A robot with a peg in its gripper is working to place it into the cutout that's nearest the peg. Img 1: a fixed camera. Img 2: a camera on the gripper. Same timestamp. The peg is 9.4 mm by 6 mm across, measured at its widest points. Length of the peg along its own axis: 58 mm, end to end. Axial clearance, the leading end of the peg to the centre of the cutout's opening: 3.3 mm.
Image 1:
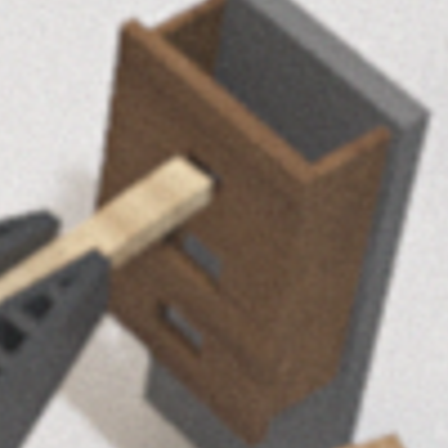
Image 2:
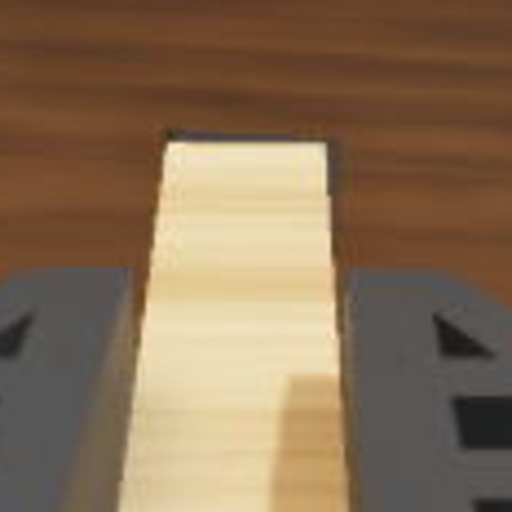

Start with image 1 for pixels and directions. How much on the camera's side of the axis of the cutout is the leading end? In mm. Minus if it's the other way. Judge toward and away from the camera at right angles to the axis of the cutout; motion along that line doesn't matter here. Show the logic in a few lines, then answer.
Image 1: leading end at [192, 179], cutout at [203, 176]
Image 2: leading end at [246, 192], cutout at [251, 192]
Let g be the gap along the axis, d the offset away from image 1's camera, and s the offset downward in image 1
s ≈ -0.6 mm
In image 1 it looks 2.4 mm out along the axis: 0.85 g + 0.53 d = 2.4
In image 2 it looks 0.1 mm out along the axis: 0.31 g + 0.9 d + 0.31 s = 0.1
Solving: g = 3.3 mm, d = -0.8 mm
So: 0.8

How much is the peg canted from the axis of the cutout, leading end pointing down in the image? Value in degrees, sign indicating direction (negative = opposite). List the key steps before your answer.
Leading end at [192, 179]
20 mm back along its center line: [125, 226]
If it were straight, that would be at [120, 220]
The difference has a component of 7.7 px down in the image
At about 4.85 px/mm, that's 7.7 / 4.85 = 1.6 mm
Its back end leans asin(1.6 / 20) = 5° that way, so its leading end points up in the image
So: -5

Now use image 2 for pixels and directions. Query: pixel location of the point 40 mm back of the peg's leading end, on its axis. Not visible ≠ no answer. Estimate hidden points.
[236, 496]

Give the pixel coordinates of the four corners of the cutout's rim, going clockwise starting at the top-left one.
[166, 129], [340, 139], [335, 253], [165, 243]

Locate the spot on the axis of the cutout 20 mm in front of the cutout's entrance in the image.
[220, 306]

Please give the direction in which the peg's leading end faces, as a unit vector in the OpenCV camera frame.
[-0.04, -0.48, 0.88]

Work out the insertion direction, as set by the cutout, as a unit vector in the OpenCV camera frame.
[0.04, -0.45, 0.89]

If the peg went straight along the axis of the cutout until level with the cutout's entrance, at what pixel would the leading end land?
[251, 175]

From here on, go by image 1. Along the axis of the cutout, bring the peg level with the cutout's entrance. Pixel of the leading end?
[204, 173]
